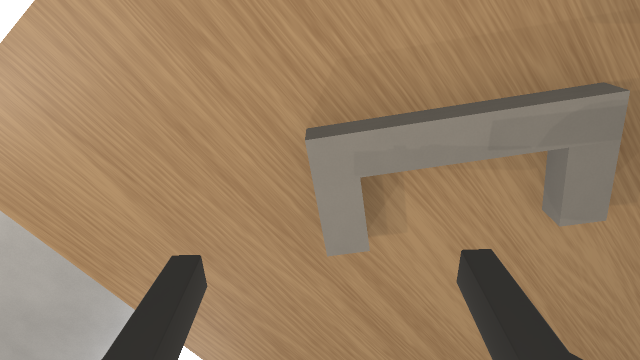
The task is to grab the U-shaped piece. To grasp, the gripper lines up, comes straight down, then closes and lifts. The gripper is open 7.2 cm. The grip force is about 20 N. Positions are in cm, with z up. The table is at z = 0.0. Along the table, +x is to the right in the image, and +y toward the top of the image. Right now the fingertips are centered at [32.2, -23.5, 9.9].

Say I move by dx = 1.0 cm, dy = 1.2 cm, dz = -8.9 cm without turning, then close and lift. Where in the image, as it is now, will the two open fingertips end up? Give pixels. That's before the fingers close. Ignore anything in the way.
[274, 131] and [425, 127]

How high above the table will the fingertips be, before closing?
1.0 cm

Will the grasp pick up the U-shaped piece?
No
